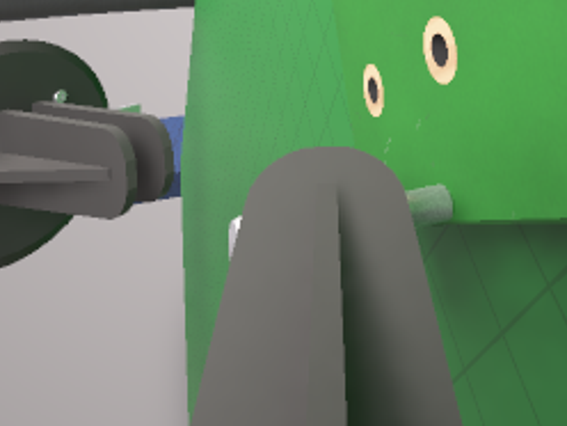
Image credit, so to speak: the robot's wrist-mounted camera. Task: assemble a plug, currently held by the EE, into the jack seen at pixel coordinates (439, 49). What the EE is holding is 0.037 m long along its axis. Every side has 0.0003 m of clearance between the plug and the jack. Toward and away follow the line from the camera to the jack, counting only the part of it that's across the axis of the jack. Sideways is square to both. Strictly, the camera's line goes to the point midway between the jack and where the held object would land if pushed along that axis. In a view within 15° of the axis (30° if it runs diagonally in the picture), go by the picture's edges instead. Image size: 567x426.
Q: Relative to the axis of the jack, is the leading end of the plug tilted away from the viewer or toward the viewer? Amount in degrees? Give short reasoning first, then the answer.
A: If it were straight, the plug would be seen about 63° from end-on
It's seen about 59° from end-on
Its back end leans 63 - 59 = 4° toward the viewer, so its leading end points away from the viewer
Answer: 4 deg away
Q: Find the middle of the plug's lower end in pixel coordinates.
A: (447, 201)
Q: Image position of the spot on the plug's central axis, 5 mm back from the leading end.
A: (422, 207)
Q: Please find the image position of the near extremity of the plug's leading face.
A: (453, 201)
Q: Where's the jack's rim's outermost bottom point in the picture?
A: (443, 67)
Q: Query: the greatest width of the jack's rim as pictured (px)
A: 35
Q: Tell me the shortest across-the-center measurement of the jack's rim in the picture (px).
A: 16
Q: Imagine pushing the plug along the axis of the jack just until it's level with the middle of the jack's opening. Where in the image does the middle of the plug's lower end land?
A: (452, 200)
